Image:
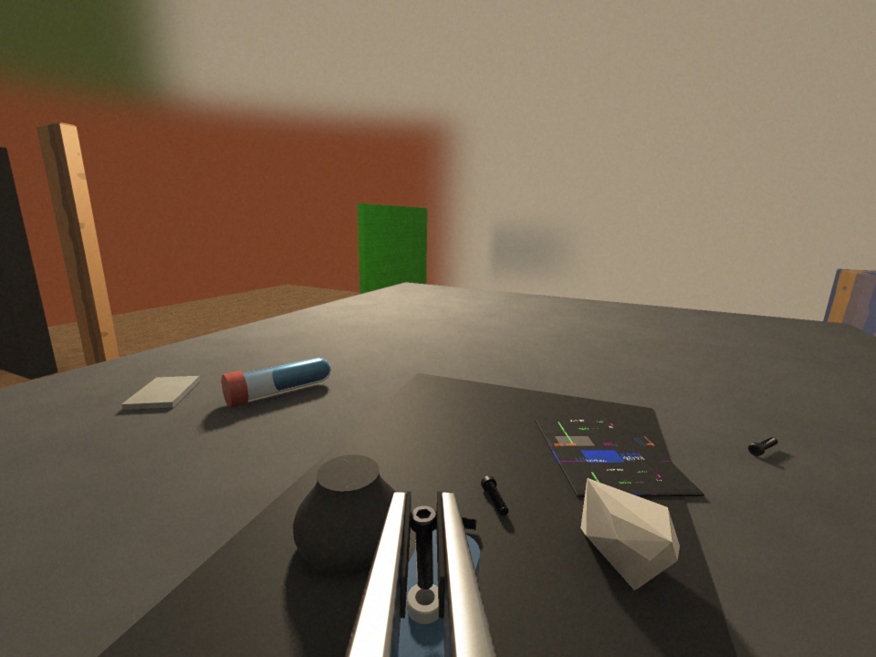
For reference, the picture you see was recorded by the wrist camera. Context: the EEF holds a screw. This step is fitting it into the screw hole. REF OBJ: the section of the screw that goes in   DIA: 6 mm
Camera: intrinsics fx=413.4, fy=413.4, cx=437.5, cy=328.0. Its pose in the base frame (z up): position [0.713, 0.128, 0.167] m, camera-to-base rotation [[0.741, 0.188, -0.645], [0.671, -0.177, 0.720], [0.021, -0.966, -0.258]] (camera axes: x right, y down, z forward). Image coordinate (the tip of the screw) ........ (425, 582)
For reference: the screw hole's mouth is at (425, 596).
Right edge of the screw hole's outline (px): (434, 596)
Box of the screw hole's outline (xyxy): [415, 588, 434, 605]
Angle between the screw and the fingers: 89°
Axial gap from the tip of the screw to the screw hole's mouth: 5.8 mm
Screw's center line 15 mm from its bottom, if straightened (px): (425, 547)
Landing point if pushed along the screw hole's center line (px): (425, 596)

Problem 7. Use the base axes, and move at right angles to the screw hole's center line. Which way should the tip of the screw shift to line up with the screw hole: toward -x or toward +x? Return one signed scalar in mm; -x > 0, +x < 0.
-0.2

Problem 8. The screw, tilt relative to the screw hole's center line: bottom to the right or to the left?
Right

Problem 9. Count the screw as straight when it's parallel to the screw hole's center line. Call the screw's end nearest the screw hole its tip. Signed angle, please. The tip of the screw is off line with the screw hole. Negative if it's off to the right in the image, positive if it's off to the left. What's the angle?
-2°

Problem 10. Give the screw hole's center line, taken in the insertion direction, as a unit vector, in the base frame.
[0.00, 0.00, -1.00]

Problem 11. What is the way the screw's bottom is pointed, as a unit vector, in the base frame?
[0.04, 0.01, -1.00]

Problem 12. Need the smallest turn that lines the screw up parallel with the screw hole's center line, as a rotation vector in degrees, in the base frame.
[-1, 2, 0]
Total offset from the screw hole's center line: 0.2 mm
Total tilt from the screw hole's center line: 2°
